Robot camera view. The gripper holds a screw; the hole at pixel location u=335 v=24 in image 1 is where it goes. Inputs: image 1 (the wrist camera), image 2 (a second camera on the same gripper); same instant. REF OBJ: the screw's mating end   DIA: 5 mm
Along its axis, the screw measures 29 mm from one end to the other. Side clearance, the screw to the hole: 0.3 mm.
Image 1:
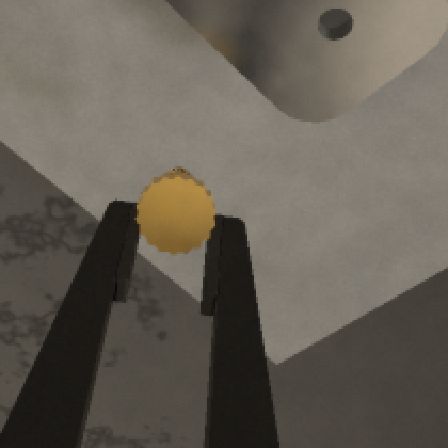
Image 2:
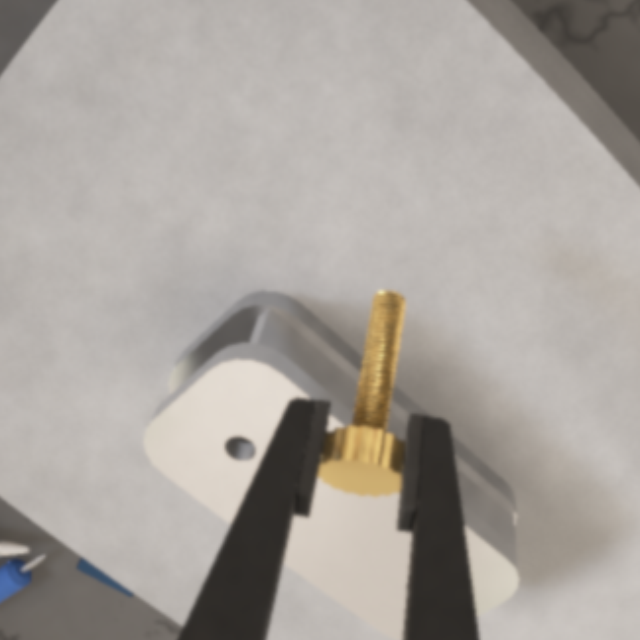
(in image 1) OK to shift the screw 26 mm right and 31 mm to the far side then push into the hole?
Not yet. That move goes the wrong way. Swing the screw's back end 4.5 degrees left and 24.6 degrees to the far side, pivoting on its tip. Move the screw 26 mm right and 31 mm to the near side. Then guide it straight in.
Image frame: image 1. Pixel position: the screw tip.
(178, 180)
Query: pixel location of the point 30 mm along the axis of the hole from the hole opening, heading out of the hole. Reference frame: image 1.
(353, 119)
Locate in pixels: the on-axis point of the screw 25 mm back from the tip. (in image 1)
(176, 210)
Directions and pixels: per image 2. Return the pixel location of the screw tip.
(389, 299)
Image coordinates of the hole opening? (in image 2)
(240, 448)
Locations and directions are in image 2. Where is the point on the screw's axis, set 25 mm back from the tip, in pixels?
(364, 451)
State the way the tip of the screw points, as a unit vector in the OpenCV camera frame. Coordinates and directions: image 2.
[0.16, -0.84, 0.52]
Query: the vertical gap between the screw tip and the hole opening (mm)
1 mm
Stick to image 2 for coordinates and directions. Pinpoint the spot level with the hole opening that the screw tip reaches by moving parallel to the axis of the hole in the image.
(390, 295)
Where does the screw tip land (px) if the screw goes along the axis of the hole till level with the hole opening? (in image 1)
(179, 176)
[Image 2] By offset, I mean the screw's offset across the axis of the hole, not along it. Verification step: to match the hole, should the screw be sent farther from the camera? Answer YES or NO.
YES
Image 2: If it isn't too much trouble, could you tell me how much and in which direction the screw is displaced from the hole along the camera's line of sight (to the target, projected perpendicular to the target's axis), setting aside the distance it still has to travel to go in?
36 mm toward the camera
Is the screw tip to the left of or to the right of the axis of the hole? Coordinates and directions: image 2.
Right
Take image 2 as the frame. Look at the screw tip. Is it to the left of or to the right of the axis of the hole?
Right
